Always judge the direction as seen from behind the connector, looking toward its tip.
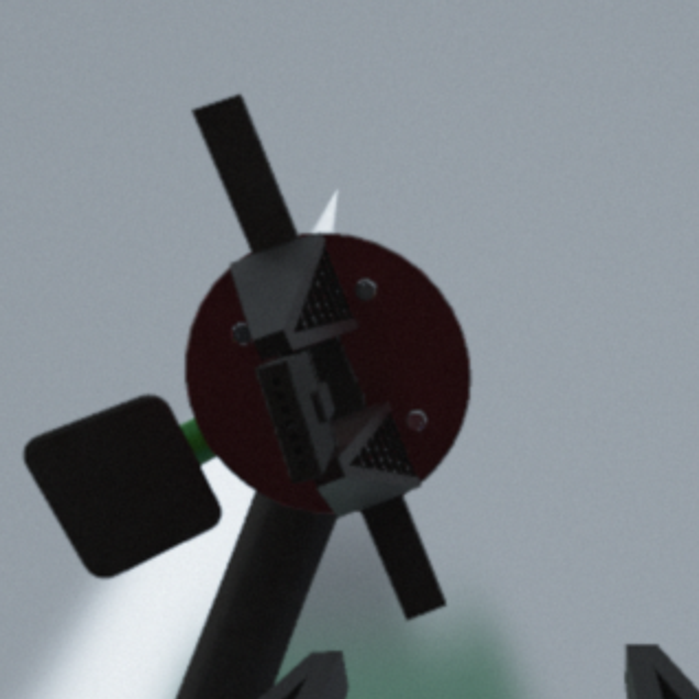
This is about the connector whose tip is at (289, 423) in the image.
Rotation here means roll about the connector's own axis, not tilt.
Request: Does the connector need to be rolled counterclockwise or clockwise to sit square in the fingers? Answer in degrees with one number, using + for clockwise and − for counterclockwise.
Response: 5.7
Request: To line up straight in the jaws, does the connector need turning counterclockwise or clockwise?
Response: clockwise
